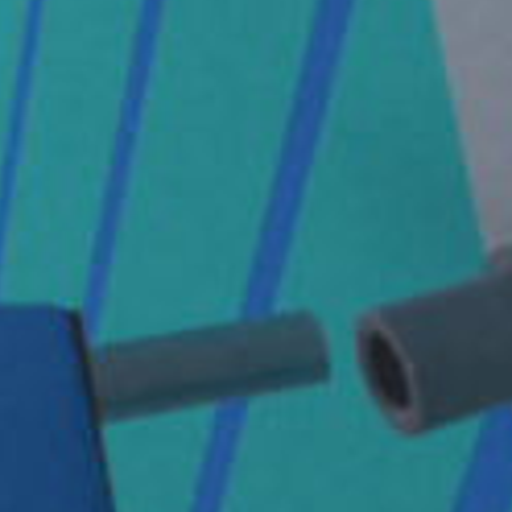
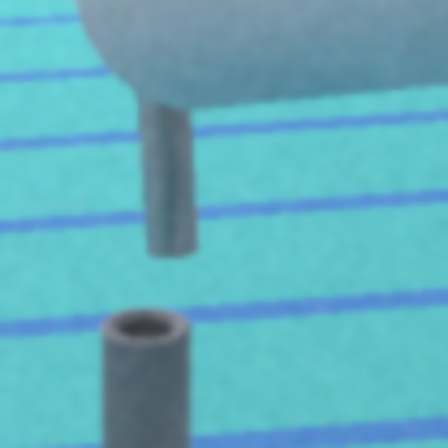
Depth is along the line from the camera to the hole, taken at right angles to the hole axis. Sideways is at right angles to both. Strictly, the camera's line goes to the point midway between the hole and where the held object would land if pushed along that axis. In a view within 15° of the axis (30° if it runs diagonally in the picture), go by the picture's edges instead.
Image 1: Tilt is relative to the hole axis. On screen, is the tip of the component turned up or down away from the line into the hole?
down

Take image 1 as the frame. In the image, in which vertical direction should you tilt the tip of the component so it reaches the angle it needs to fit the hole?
Up

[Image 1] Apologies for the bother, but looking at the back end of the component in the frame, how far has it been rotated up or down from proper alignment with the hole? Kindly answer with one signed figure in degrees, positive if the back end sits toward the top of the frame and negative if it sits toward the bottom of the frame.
+5°

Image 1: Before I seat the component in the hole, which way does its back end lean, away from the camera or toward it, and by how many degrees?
Away from the camera, by 5 degrees.

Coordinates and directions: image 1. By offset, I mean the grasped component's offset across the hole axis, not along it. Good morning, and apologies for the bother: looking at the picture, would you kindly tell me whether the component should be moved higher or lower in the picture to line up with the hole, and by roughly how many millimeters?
Lower, by 4.0 mm

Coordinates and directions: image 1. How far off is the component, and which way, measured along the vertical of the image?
4.0 mm toward the top

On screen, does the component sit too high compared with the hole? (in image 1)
Yes
